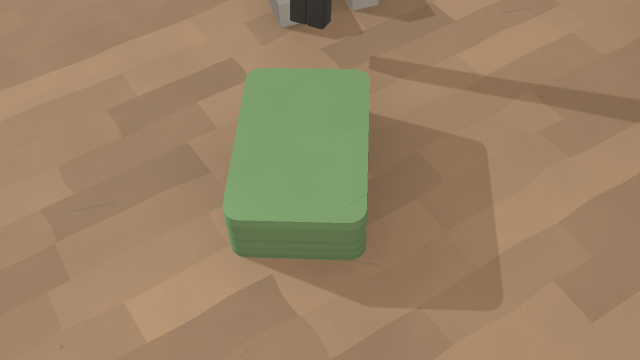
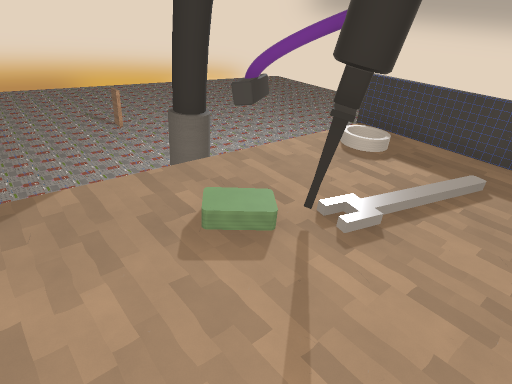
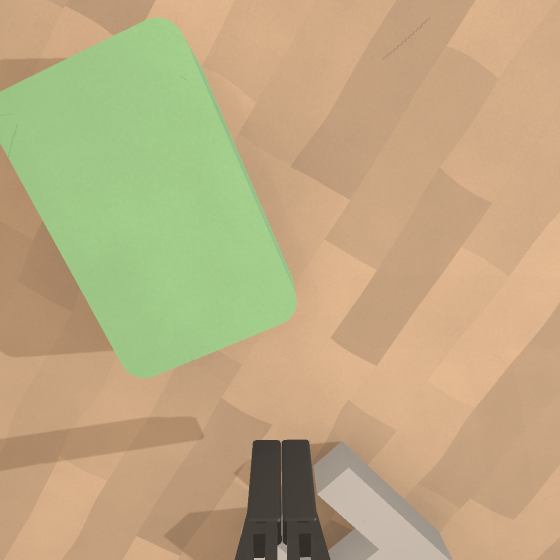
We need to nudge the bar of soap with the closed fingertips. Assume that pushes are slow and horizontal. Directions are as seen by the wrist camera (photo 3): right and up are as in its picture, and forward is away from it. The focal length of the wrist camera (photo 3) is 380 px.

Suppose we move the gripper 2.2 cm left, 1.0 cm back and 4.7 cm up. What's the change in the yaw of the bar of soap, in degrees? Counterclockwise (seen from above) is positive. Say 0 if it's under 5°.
0
